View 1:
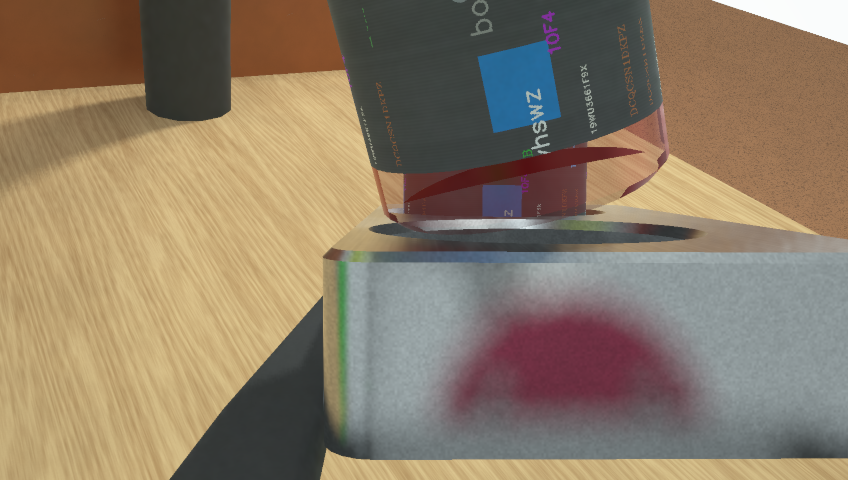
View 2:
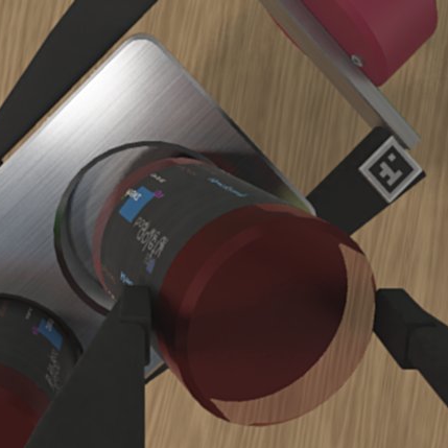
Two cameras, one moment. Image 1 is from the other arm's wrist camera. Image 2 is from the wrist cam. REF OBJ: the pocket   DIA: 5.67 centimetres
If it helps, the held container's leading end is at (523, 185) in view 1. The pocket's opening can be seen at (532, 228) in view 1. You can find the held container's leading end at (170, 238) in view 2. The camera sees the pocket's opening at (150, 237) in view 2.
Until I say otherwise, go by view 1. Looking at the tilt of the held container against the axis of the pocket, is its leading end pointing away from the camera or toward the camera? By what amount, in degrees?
Away, 14.9°
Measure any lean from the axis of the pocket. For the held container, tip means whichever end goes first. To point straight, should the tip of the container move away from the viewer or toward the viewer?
toward
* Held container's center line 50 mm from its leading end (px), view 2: (242, 296)
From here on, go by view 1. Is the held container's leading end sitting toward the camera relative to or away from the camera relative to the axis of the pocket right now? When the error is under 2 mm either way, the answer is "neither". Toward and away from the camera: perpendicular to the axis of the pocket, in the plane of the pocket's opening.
Toward
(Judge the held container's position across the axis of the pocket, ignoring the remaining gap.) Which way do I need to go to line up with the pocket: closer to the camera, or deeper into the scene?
Deeper into the scene.
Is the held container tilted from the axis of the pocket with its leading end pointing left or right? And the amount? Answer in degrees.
Right, 11.7°
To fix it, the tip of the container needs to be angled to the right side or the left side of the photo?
It needs to be angled to the left side.
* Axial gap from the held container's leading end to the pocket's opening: 8.0 mm
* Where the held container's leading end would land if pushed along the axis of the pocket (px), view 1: (522, 231)
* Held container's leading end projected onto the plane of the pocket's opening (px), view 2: (169, 231)
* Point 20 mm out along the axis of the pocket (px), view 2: (150, 256)
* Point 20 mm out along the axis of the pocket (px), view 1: (534, 119)
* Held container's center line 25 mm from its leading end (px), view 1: (494, 43)
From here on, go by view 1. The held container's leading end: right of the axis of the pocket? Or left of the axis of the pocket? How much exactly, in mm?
Left, 1.8 mm
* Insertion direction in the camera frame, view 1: [0.00, 1.00, 0.09]
